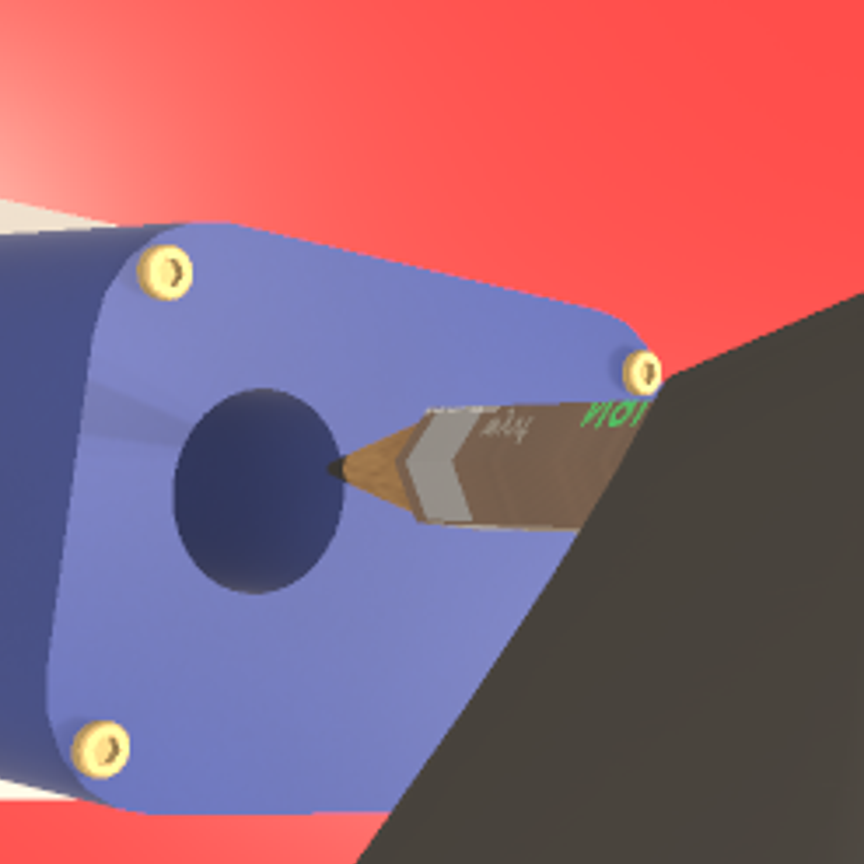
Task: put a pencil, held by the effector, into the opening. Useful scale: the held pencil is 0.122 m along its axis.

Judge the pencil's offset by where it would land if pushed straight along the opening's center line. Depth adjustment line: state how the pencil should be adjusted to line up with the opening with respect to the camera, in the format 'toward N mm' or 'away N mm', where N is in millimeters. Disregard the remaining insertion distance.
toward 4.1 mm

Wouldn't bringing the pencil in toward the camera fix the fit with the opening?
Yes

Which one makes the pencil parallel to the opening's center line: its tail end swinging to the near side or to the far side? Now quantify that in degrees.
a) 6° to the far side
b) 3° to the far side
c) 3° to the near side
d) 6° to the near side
a

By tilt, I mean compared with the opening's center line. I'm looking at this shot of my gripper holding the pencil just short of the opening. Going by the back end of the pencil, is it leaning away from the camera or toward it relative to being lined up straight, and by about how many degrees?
Toward the camera, 6°

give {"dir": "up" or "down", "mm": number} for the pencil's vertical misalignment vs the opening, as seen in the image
{"dir": "up", "mm": 2.3}

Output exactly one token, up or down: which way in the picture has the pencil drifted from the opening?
up

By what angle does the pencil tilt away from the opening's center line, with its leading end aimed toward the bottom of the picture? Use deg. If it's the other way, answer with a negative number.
2

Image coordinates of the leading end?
[331, 468]

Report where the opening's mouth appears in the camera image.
[261, 491]

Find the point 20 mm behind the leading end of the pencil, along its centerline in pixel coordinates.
[464, 468]

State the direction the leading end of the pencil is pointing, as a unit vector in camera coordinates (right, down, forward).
[-0.69, 0.03, 0.72]

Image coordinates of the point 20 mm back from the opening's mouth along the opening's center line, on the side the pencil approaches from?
[409, 501]

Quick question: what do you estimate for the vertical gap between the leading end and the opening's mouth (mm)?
4.2 mm

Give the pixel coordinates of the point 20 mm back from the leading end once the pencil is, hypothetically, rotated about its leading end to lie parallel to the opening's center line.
[484, 477]

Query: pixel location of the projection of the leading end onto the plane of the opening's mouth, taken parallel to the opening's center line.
[302, 467]
